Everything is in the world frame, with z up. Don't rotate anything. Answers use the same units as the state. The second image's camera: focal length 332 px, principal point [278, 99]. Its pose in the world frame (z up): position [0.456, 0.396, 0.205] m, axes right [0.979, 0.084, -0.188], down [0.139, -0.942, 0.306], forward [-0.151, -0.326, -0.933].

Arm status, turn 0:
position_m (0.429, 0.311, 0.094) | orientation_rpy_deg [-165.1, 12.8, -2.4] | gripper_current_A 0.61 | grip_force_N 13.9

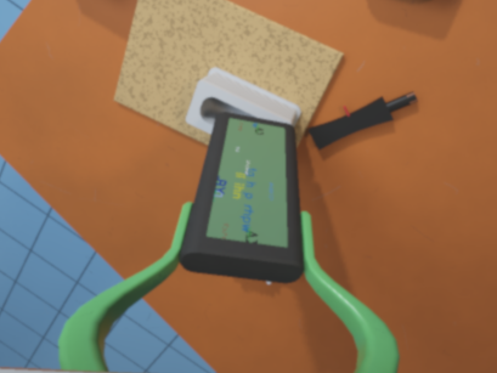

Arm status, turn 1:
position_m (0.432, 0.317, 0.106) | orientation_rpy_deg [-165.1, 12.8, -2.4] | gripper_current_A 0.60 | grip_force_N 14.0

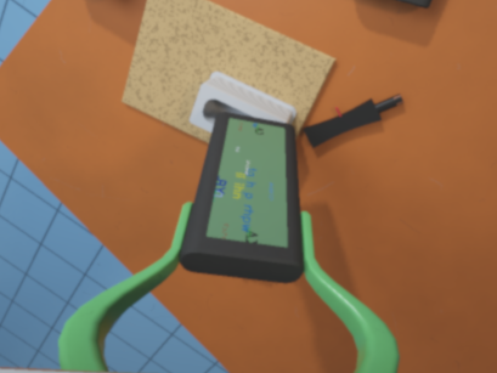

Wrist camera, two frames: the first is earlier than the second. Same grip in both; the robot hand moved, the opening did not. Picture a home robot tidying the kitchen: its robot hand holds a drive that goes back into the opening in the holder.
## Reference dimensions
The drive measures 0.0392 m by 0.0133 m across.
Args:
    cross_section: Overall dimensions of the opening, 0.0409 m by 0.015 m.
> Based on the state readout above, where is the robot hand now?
(0.432, 0.317, 0.106)

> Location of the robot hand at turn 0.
(0.429, 0.311, 0.094)

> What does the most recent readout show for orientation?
[-165.1, 12.8, -2.4]

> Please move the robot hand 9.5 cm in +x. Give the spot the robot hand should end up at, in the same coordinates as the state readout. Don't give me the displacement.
(0.527, 0.317, 0.106)
